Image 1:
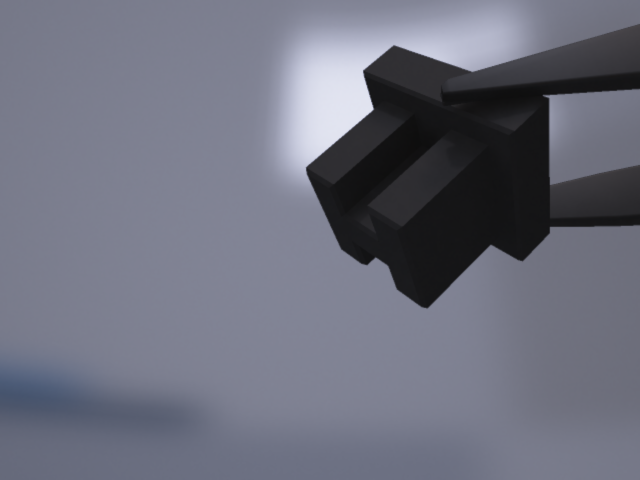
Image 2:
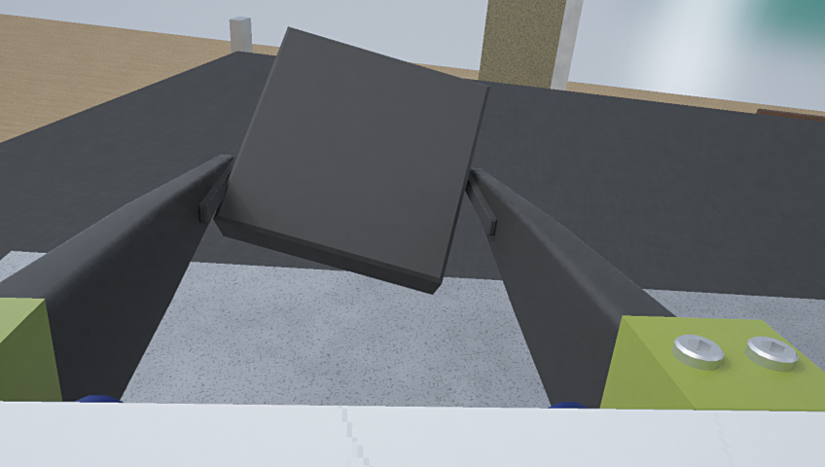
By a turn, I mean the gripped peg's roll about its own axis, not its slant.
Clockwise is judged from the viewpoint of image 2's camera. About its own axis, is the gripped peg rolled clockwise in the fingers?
Yes
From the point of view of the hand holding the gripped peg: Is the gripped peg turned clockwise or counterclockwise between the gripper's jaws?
Clockwise
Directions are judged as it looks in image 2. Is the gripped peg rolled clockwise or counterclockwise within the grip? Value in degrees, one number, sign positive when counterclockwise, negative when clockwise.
-14
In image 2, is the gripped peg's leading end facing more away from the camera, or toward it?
Away
